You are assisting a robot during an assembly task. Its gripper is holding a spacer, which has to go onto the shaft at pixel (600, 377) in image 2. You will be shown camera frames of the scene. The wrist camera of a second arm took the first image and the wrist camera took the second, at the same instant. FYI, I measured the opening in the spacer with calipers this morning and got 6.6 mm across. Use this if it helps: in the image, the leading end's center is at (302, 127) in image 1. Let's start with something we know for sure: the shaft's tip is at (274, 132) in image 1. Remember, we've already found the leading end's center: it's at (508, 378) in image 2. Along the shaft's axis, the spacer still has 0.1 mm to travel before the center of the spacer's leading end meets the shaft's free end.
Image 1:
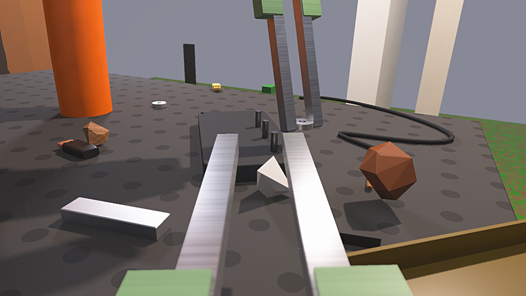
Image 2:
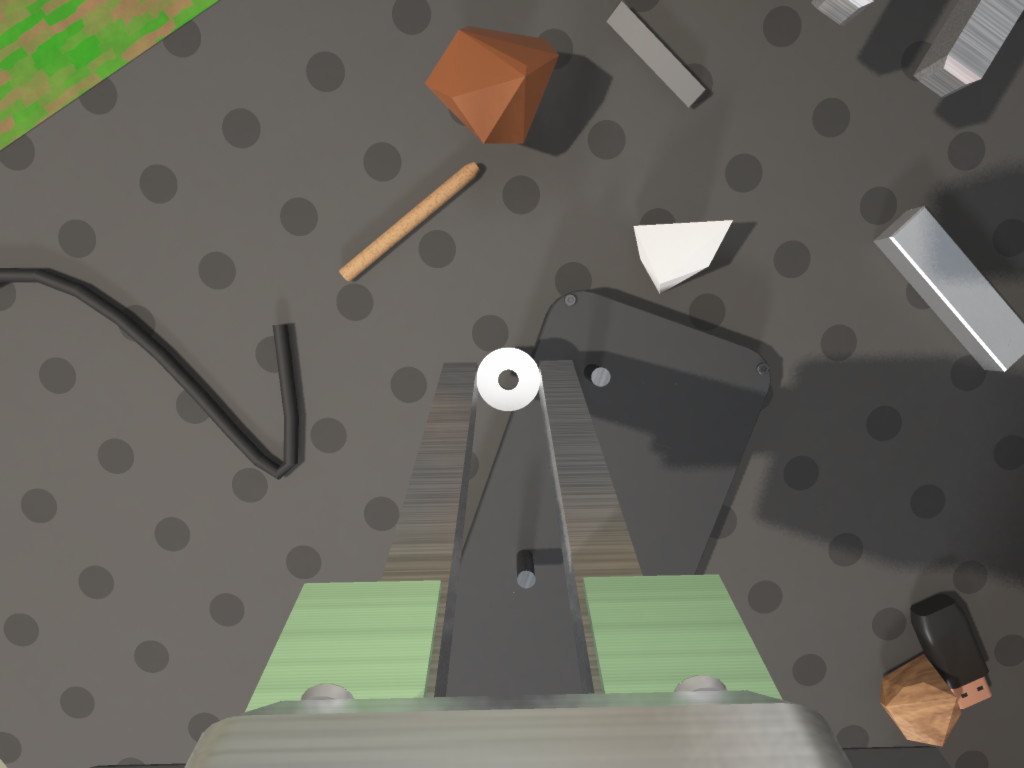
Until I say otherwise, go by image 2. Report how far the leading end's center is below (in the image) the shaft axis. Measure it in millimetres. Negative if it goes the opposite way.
+0.3
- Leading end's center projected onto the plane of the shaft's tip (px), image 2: (508, 378)
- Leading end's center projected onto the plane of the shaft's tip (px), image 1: (302, 127)
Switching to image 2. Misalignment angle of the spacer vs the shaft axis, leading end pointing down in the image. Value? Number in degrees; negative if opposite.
0
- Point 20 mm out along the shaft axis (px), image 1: (275, 109)
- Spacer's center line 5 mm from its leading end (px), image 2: (508, 379)
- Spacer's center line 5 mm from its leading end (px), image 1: (302, 121)
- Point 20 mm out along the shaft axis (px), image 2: (612, 383)
